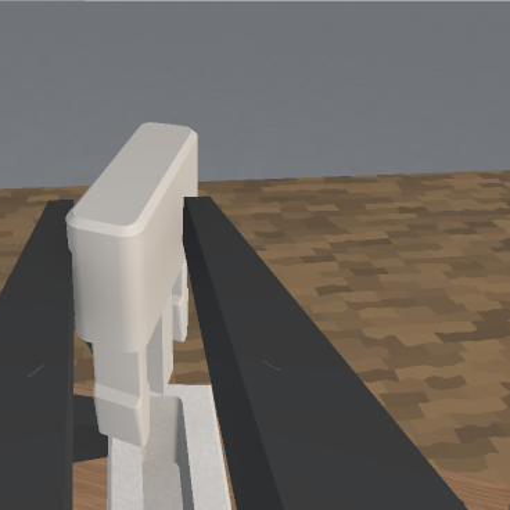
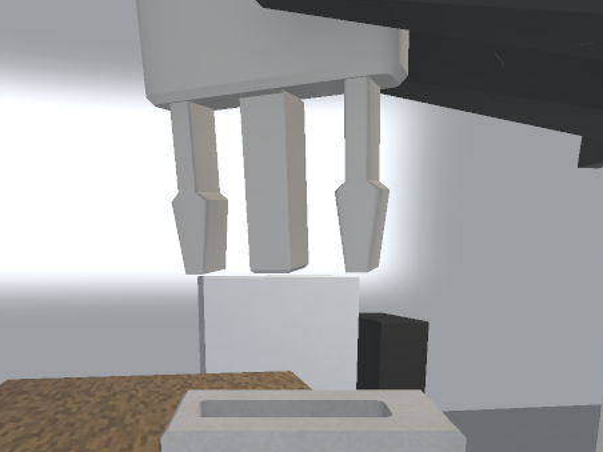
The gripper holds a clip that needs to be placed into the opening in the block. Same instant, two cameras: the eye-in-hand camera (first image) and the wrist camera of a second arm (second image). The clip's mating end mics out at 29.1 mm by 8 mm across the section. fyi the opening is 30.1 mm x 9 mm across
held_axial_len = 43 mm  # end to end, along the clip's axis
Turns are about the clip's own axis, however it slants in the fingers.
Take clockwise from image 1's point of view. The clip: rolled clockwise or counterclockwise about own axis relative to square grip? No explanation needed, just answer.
clockwise
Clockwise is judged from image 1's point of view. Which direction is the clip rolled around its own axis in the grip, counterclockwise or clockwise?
clockwise
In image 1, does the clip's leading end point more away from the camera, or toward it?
away
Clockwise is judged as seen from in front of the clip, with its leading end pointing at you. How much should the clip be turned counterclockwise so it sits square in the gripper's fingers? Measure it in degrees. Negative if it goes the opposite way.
-24
